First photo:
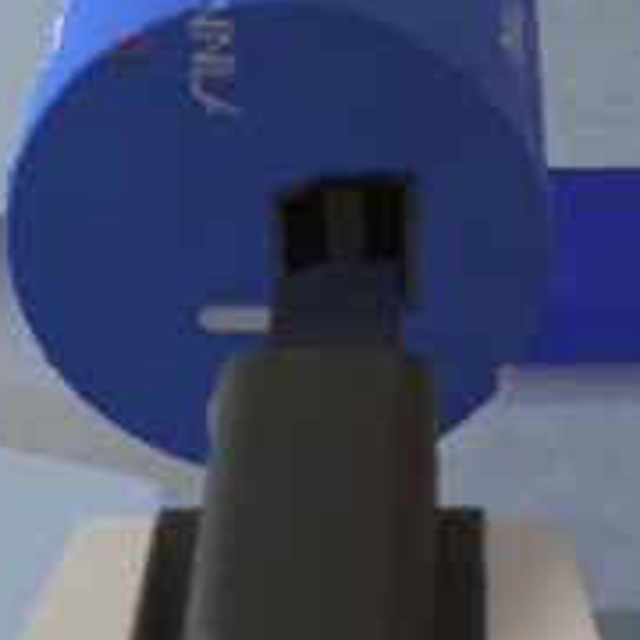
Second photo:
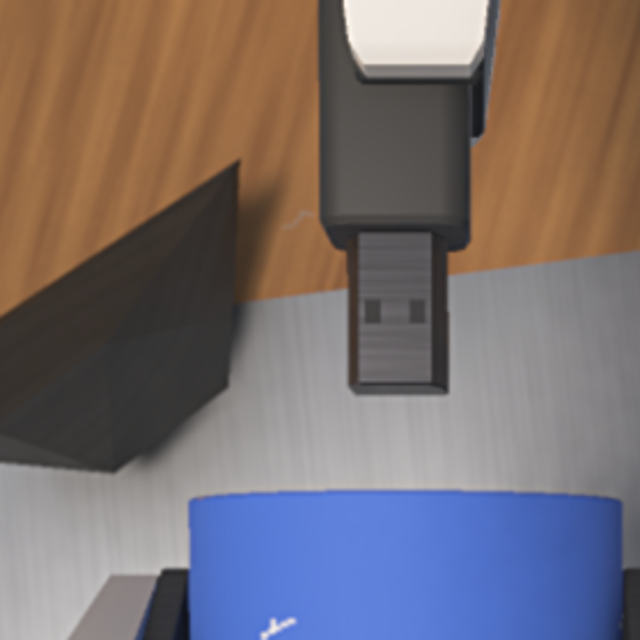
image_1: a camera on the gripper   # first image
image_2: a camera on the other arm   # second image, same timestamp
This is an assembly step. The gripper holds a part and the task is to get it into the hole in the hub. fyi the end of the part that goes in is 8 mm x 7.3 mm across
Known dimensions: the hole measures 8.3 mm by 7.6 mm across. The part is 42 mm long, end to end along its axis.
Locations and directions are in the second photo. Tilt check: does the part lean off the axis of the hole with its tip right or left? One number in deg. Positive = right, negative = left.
0
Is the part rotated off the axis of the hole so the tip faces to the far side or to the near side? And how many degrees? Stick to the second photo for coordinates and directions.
0 degrees
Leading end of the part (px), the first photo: [339, 320]
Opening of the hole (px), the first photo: [344, 243]
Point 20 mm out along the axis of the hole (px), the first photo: [331, 424]
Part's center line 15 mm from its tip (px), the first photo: [328, 465]
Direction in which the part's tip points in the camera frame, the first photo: [0.00, -0.61, 0.79]
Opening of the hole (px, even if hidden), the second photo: [398, 503]
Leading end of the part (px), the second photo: [398, 390]
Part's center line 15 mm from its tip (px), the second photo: [397, 200]
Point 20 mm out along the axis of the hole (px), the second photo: [397, 252]
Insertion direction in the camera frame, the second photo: [0.00, 1.00, 0.07]
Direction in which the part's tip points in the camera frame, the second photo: [0.00, 1.00, 0.07]
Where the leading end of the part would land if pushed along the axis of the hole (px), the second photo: [398, 503]
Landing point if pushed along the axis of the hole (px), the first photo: [344, 243]
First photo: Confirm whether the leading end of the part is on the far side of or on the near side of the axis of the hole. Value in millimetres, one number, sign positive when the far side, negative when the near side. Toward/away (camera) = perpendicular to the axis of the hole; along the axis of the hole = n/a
0.0
